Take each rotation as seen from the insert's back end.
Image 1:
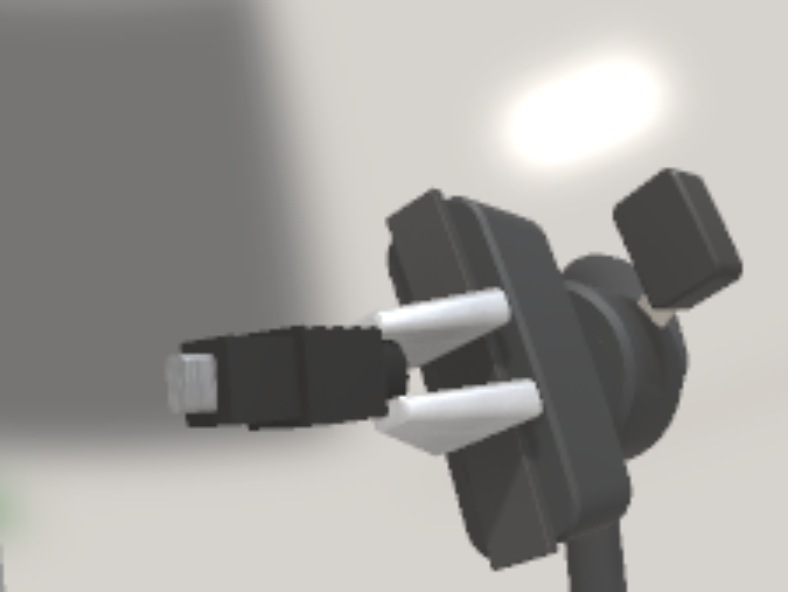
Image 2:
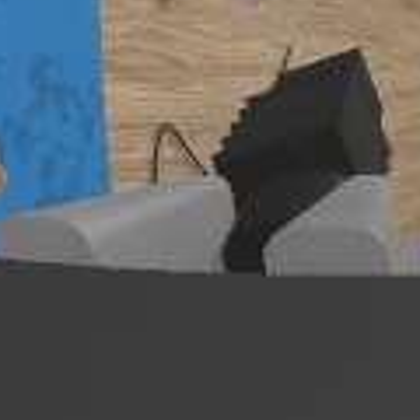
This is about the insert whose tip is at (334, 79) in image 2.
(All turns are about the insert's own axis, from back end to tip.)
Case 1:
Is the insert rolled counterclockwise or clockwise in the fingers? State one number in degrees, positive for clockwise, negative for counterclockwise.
-17
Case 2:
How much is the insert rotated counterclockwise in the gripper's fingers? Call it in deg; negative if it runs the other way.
17
